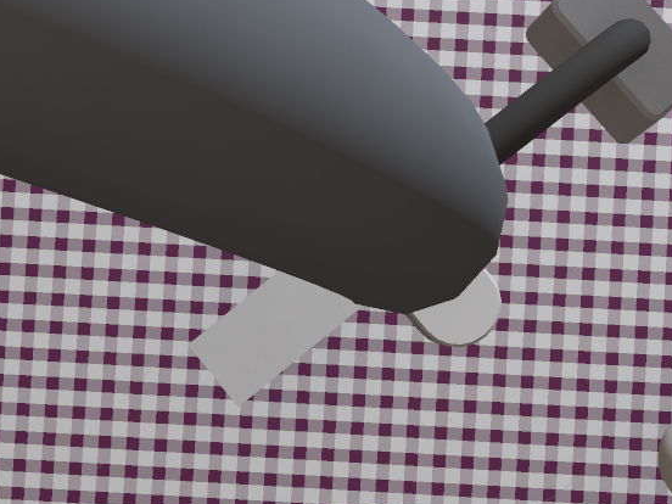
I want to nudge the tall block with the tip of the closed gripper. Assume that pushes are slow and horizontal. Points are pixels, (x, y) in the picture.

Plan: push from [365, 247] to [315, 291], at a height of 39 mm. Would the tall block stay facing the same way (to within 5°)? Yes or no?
Yes
